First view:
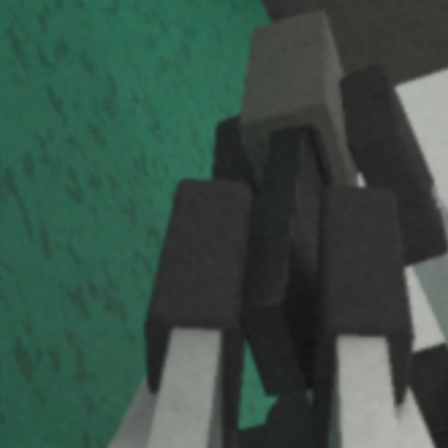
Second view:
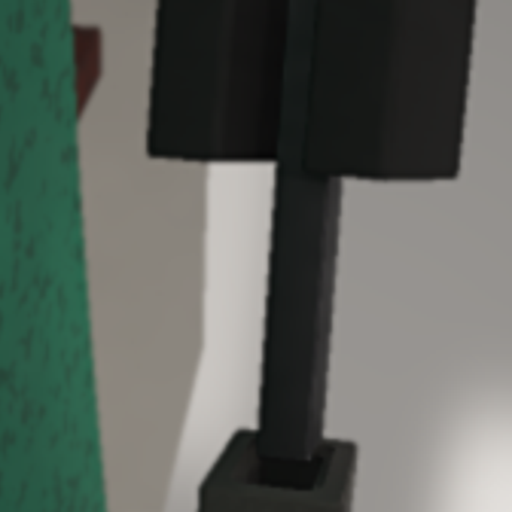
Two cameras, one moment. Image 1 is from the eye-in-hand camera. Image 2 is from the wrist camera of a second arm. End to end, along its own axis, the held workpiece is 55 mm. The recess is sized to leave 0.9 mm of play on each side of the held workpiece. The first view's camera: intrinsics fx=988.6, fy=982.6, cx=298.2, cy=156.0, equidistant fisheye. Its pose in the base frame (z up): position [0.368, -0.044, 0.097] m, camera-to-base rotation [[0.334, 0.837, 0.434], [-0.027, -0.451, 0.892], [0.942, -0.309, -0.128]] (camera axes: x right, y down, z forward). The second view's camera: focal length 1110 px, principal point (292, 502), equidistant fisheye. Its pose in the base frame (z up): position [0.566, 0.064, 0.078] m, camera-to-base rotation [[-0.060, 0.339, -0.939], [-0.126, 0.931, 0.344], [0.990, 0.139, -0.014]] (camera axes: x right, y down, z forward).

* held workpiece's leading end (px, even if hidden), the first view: (299, 165)
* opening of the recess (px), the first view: (301, 175)
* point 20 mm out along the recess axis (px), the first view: (300, 237)
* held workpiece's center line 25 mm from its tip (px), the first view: (289, 235)
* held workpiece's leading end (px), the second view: (290, 450)
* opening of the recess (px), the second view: (284, 461)
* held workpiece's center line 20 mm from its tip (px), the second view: (302, 280)
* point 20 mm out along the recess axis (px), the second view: (299, 291)
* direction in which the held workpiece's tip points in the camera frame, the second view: [-0.07, 0.96, 0.27]
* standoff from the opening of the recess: 0.7 mm
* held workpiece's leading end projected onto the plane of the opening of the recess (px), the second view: (289, 456)
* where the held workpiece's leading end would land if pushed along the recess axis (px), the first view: (299, 163)
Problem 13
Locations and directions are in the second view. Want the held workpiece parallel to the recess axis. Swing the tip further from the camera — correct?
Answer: yes
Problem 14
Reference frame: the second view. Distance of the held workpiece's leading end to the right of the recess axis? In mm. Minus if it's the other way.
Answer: 0.5
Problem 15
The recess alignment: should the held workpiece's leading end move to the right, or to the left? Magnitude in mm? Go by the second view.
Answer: 0.5 mm left
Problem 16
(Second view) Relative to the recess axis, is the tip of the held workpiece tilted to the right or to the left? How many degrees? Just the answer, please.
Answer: 1° right
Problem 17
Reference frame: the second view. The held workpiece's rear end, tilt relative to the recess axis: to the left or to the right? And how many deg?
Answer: 1° left
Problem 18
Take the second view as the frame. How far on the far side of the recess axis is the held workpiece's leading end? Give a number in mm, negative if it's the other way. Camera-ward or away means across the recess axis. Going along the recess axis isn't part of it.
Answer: 2.2
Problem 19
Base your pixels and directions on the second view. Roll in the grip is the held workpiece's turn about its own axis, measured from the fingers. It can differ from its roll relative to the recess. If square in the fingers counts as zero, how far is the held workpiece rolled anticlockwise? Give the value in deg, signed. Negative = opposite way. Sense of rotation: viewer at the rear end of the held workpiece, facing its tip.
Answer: 17
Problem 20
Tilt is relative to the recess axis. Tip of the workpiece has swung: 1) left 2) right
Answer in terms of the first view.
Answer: 2
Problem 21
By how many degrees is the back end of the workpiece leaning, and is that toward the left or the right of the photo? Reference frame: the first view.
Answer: 3°, toward the left.
